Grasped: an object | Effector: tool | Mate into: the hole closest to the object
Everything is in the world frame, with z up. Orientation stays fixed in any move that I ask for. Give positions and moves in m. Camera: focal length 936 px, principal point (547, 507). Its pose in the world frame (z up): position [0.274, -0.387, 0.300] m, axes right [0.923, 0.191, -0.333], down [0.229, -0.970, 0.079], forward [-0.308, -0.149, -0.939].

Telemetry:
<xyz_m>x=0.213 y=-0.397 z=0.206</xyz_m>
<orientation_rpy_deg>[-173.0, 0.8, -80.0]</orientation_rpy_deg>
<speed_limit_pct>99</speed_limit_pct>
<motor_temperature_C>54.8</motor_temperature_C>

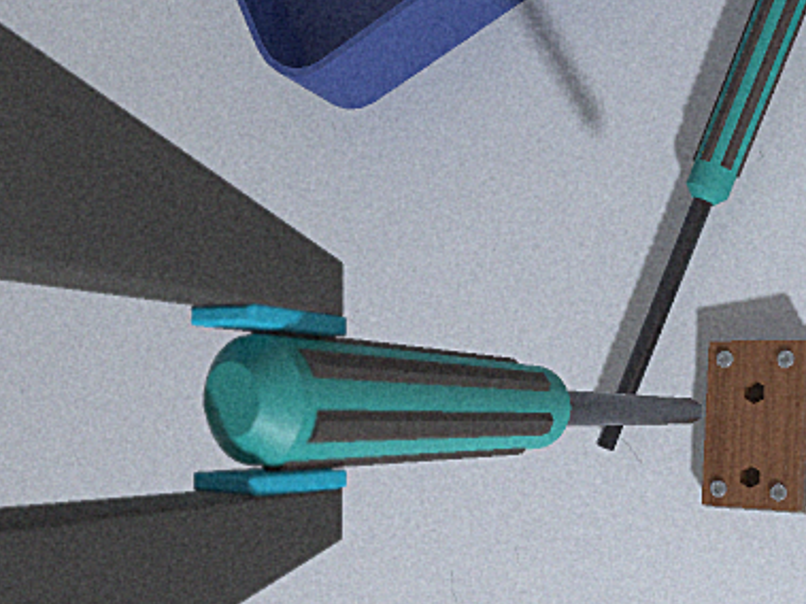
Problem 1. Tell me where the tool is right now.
x=0.213 y=-0.397 z=0.206
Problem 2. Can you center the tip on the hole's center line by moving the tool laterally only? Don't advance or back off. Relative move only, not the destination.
x=-0.001 y=0.007 z=0.000
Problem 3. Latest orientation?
[-173.0, 0.8, -80.0]
